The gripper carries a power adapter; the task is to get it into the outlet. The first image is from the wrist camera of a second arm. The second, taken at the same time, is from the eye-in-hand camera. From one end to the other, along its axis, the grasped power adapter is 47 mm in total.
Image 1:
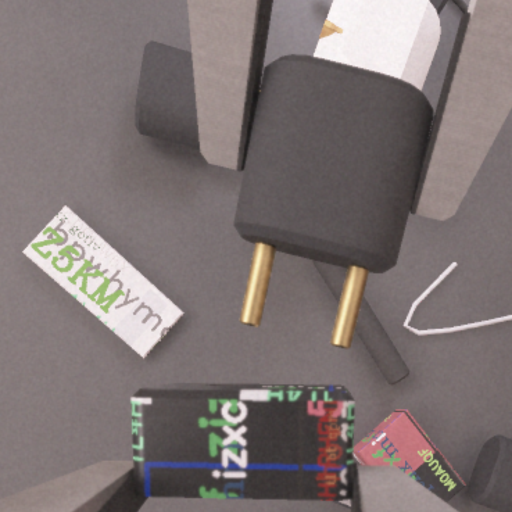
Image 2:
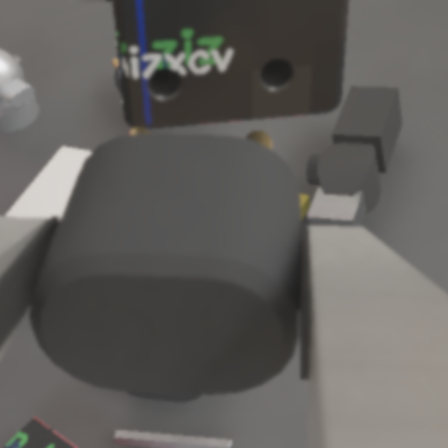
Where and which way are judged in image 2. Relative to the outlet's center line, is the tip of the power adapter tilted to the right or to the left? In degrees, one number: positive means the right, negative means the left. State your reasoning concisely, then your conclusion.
Tip at (199, 139)
30 mm back along its center line: (178, 250)
If it were straight, that would be at (226, 254)
The difference has a component of 45.6 px to the left
At about 7.34 px/mm, that's 45.6 / 7.34 = 6.2 mm
Its rear end leans asin(6.2 / 30) = 12° that way, so its tip points to the right
So: 12

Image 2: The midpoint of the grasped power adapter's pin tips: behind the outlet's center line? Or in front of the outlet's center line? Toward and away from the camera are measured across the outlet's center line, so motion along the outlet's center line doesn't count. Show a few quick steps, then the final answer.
Image 2: tip at (199, 139), outlet at (221, 79)
Image 1: tip at (294, 336), outlet at (267, 385)
Let g be the gap along the axis, d the offset away from image 2's camera, and s the offset to the right in image 2
s ≈ -6.0 mm
In image 2 it looks 8.1 mm out along the axis: 0.49 g + 0.87 d + 0.03 s = 8.1
In image 1 it looks 10.0 mm out along the axis: 1.0 g + 0.04 d = 10.0
Solving: g = 9.8 mm, d = 4.0 mm
So: Behind

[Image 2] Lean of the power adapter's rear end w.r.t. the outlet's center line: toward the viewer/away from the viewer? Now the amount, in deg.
Toward, 4 degrees

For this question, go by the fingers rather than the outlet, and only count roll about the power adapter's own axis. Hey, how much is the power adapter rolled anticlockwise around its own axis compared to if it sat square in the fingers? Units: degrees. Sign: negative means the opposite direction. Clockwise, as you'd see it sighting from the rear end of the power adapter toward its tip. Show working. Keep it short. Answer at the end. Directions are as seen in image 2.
Across its tip, its midline runs from (128, 137) to (271, 140)
Square in the fingers, that would run from (128, 137) to (271, 140)
So it's rolled about 0°
So: 0
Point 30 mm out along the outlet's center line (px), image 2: (251, 179)
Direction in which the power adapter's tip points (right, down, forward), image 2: [0.07, -0.59, 0.81]
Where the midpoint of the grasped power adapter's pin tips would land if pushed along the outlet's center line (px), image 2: (192, 108)
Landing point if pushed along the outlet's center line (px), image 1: (294, 385)
